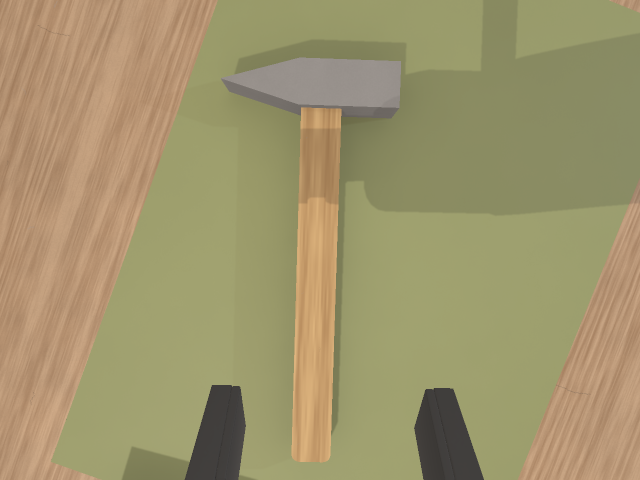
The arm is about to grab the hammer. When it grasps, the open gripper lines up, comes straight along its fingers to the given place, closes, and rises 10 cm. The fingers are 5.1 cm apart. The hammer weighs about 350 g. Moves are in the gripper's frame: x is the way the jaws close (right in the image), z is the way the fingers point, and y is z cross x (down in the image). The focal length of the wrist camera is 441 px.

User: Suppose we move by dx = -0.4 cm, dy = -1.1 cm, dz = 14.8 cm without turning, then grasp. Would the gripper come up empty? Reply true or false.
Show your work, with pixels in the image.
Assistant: Open fingertips: [271, 145] and [365, 147]
Their height above the table: 1.0 cm
Way in: clear.
The fingers overlap it by 1.6 cm from their tips.
Width at the pads: 2.0 cm
Once gripped, the pads press on it head-on.
Weight: about 350 g
Center of mass: [326, 113]
The pads can hold that.
Answer: false
